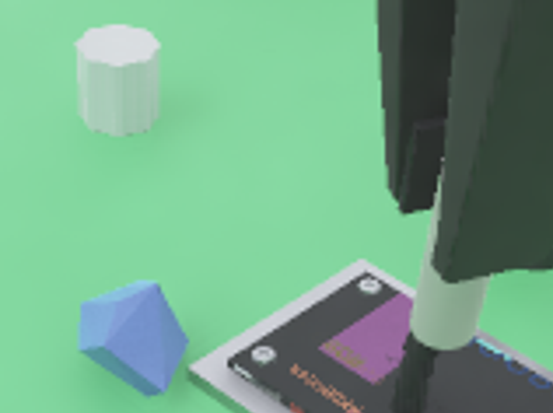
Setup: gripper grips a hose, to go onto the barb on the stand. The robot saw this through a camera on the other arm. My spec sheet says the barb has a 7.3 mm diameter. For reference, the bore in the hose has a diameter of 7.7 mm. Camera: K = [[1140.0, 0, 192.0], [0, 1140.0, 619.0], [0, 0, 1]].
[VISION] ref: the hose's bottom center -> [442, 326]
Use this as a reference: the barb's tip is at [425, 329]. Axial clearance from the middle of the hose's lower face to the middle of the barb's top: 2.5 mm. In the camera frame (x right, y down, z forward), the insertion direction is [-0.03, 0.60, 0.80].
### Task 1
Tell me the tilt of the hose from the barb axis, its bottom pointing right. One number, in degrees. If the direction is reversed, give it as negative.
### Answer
0.5
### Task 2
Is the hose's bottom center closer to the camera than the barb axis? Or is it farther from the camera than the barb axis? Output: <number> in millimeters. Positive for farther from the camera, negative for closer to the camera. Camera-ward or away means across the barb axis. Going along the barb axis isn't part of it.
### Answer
-1.3
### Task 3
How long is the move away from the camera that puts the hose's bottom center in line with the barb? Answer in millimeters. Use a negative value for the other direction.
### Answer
1.3
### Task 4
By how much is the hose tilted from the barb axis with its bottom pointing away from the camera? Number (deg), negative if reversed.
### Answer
6.4
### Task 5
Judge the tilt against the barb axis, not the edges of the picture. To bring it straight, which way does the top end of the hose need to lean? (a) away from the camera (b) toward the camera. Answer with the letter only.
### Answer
a
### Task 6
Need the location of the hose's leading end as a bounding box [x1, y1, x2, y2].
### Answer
[409, 303, 475, 350]
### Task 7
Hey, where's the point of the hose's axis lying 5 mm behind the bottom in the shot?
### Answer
[447, 307]
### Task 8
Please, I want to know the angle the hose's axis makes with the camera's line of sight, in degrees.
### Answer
46.5 degrees
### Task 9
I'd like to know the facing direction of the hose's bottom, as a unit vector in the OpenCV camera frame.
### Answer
[0.01, 0.52, 0.86]
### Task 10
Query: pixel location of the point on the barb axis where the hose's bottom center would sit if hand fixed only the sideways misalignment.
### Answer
[428, 319]
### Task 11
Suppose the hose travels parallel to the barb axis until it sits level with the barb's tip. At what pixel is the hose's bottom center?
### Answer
[440, 337]
